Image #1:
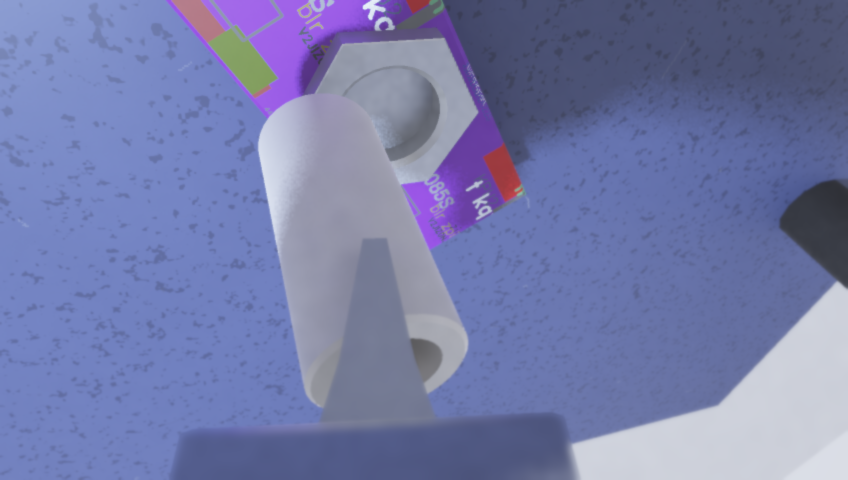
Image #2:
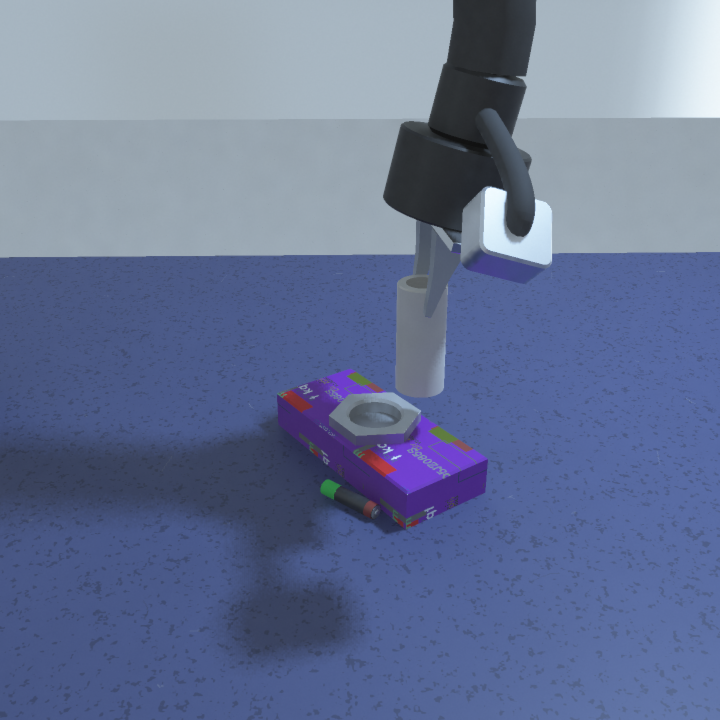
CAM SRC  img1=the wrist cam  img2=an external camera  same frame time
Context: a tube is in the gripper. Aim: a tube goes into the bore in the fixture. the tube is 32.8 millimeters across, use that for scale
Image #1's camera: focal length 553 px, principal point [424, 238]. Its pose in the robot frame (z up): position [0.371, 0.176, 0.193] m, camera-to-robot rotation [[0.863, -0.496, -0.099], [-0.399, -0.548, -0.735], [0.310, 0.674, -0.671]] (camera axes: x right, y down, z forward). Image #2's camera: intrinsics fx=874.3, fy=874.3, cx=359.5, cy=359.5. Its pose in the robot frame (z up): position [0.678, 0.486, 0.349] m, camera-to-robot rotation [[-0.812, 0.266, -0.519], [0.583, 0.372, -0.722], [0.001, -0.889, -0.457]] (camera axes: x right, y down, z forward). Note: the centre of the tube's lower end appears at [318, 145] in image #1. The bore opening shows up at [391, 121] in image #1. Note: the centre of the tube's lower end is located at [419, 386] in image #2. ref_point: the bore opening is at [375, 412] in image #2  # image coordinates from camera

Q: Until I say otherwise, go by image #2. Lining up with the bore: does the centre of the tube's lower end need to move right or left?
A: left

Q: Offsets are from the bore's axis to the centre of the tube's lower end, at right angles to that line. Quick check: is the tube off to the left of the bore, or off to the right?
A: It's off to the right.

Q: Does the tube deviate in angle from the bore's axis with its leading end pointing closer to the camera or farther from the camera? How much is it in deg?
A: closer, 2°

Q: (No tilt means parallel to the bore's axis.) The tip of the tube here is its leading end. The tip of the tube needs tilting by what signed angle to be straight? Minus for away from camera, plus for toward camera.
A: -2°

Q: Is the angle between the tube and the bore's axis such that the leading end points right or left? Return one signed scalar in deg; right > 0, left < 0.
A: 0

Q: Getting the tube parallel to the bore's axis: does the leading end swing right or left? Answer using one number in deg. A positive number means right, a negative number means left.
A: 0

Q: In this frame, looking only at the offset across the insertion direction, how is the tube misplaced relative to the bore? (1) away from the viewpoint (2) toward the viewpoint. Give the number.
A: 2

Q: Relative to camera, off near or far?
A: Near
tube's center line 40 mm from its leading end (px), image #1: [350, 245]
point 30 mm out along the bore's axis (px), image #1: [417, 174]
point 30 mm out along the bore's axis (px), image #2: [375, 374]
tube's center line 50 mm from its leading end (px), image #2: [421, 318]
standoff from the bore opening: 25.7 mm
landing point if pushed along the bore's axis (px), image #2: [418, 418]
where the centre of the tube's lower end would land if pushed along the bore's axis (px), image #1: [303, 98]

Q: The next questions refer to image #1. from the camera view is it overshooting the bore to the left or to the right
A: to the left

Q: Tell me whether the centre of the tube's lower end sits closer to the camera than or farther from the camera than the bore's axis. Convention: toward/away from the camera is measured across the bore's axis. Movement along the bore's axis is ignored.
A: closer

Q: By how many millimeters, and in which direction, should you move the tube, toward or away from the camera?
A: 20.3 mm away from the camera
